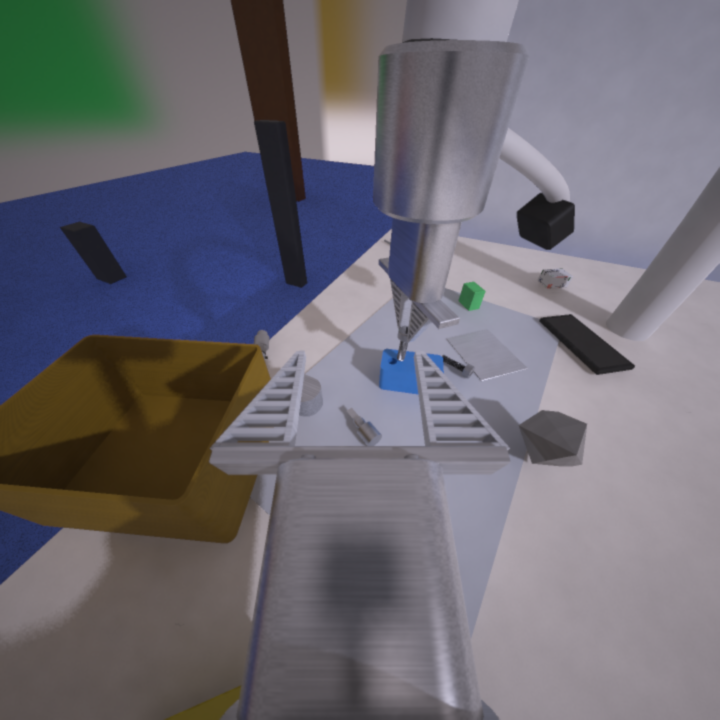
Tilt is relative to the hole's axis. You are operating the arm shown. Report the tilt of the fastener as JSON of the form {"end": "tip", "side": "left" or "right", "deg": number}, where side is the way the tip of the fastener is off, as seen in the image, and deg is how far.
{"end": "tip", "side": "left", "deg": 2}

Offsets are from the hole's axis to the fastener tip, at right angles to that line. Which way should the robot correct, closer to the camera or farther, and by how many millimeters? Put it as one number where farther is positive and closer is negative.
-3.0 mm

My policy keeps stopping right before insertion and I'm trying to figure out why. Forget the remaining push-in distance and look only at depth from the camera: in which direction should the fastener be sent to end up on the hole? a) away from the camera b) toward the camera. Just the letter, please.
b

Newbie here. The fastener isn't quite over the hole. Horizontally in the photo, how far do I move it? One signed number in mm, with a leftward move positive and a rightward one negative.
+7.8 mm

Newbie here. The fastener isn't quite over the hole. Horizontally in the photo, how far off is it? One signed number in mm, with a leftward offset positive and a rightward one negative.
-7.8 mm

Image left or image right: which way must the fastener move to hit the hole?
Image left
